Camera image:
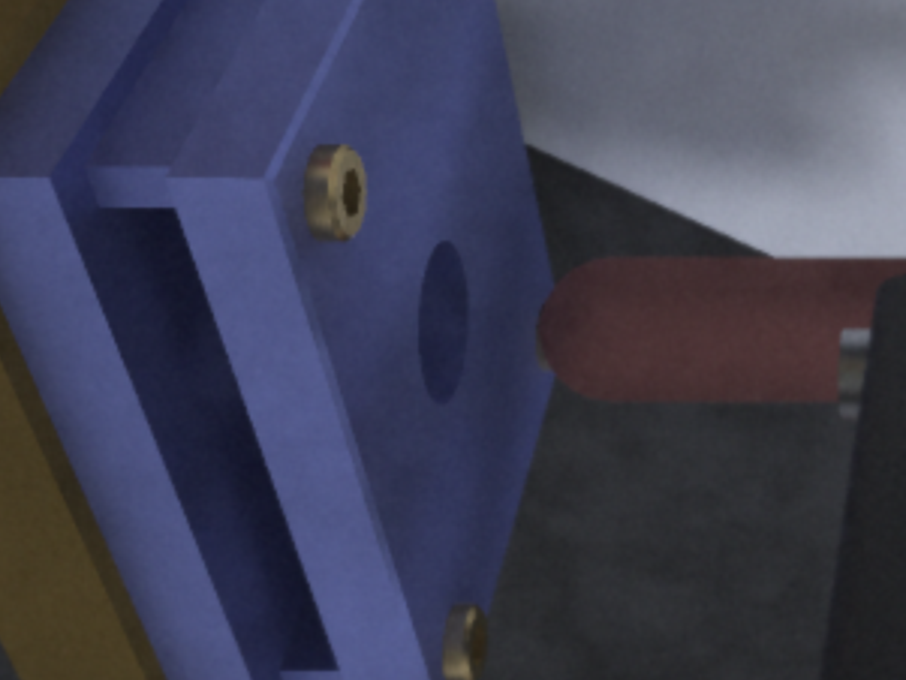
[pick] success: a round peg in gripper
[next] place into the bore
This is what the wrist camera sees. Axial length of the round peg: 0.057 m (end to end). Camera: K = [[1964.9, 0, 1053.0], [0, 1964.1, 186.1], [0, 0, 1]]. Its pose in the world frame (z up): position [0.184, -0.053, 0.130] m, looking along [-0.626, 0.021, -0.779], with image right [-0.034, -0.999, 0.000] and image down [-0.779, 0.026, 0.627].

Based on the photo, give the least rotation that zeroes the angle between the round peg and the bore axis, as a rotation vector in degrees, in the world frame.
[0, 0, 0]
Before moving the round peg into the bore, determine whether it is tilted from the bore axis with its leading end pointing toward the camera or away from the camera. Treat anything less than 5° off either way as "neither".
neither
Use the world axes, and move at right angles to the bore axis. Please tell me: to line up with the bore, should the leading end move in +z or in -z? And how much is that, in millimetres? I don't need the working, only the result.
0.7 mm -z
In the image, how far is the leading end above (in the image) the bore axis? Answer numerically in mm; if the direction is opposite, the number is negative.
-0.4
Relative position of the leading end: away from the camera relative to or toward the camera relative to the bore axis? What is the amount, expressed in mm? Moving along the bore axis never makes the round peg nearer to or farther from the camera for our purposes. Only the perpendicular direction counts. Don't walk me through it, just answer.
0.5 mm toward
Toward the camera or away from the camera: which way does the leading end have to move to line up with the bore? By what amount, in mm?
0.5 mm away
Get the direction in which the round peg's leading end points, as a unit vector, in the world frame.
[0.03, 1.00, 0.00]
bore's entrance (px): (444,322)
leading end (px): (542,328)
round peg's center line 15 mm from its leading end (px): (754,328)
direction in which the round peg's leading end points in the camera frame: [-1.00, 0.00, 0.00]
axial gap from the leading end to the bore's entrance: 7.2 mm
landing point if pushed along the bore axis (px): (441,328)
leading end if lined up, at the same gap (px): (545,322)
